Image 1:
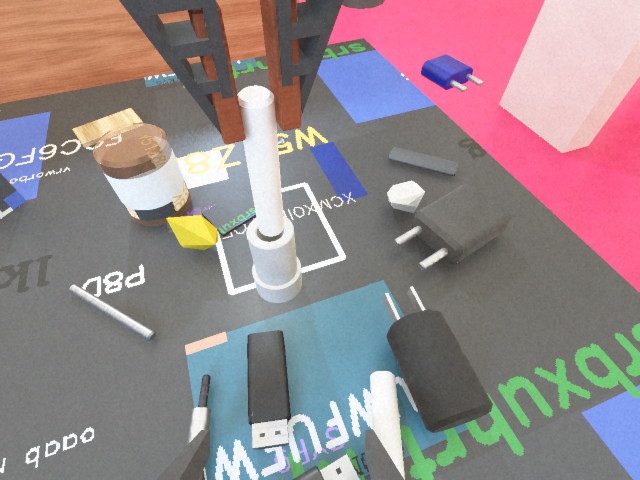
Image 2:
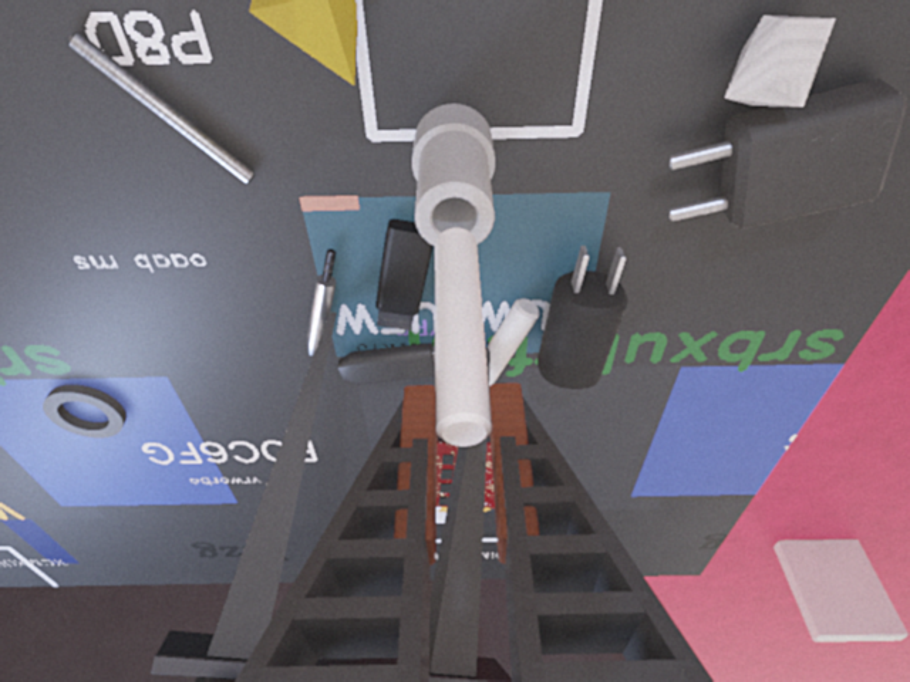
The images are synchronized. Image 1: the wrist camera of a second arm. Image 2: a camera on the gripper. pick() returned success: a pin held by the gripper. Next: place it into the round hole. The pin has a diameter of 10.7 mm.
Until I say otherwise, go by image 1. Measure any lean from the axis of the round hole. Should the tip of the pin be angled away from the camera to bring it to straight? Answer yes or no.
no
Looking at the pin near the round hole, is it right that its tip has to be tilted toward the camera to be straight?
Yes
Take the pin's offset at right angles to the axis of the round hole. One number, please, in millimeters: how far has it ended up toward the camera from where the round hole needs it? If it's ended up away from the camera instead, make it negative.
+4 mm
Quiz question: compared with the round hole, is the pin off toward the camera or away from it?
Toward it
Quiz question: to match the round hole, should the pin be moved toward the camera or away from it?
Away from it
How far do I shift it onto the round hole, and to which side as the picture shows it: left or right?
1 mm to the left
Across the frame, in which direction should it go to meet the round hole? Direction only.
left
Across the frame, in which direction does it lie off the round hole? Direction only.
right
